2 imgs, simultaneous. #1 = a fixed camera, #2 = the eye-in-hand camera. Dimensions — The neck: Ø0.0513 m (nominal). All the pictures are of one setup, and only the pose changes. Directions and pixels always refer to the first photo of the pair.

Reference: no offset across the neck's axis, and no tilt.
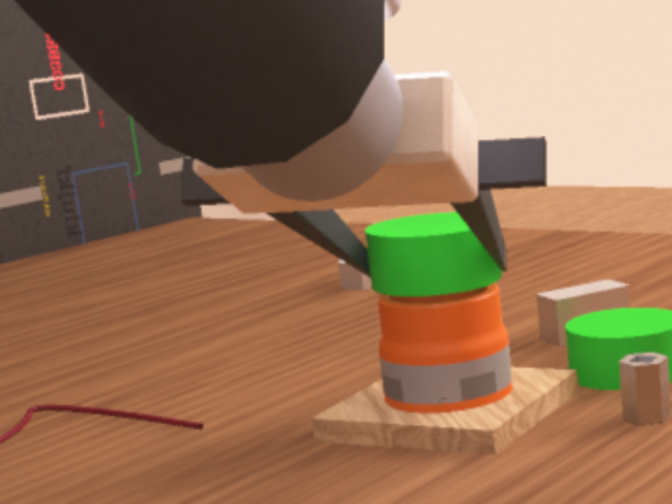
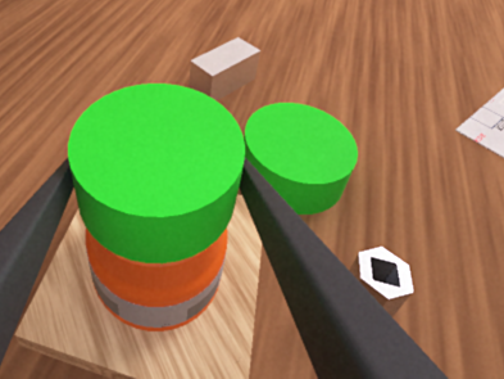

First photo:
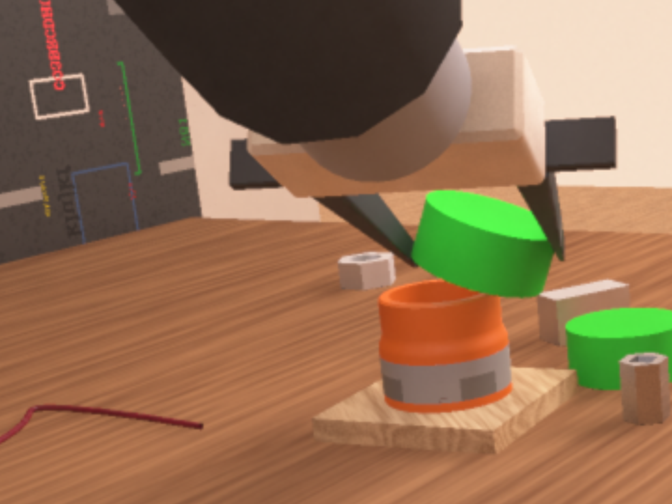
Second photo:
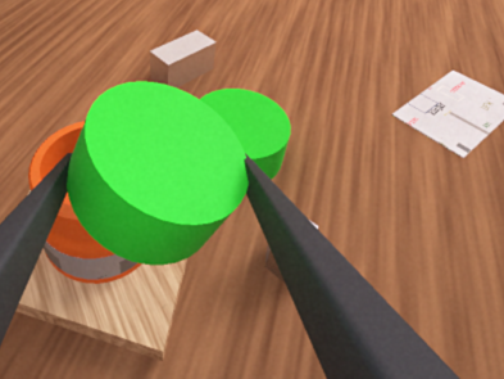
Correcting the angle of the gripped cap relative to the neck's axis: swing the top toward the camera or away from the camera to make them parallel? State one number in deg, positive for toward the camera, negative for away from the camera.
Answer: -6

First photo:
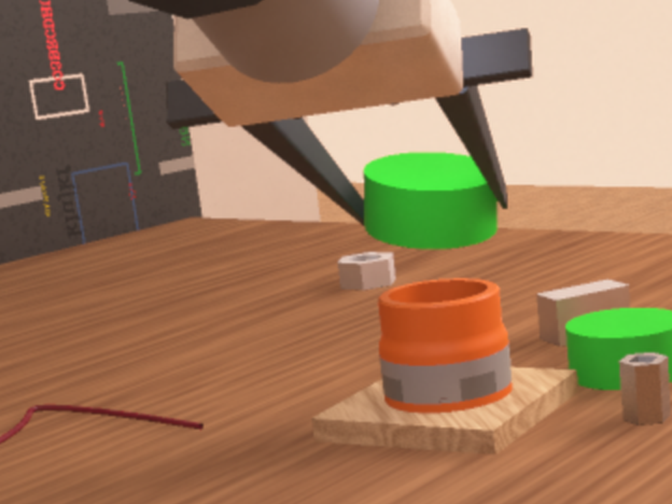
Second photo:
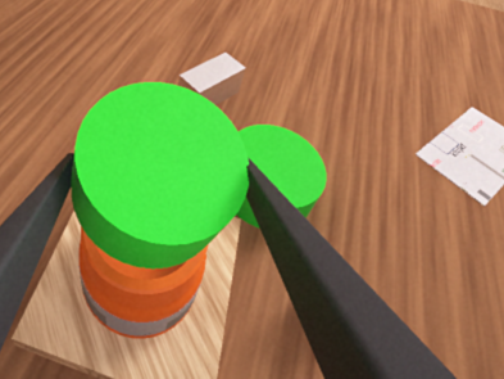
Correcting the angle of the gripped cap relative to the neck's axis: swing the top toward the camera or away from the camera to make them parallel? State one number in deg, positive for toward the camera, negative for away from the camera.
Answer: -9

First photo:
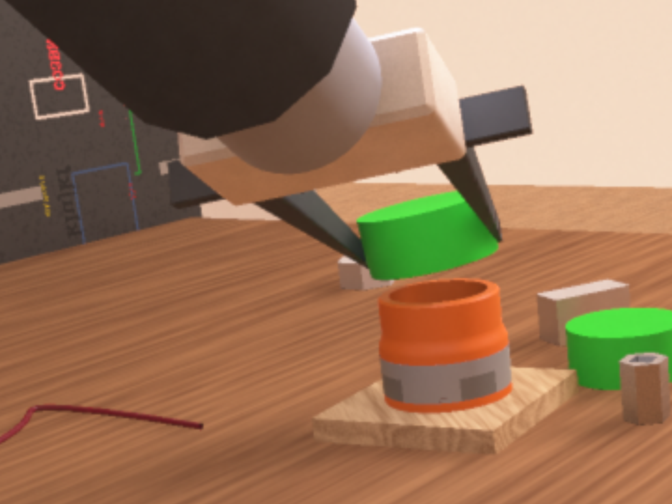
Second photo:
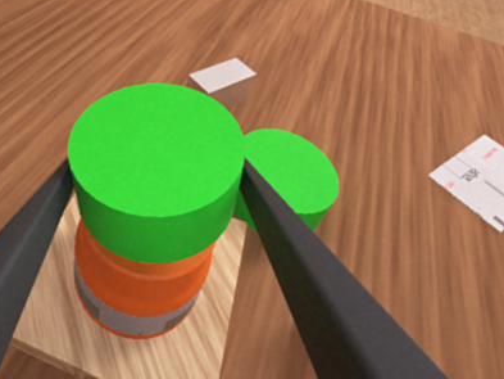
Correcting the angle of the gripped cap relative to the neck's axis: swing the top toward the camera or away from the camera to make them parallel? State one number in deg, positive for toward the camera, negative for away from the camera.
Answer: 2
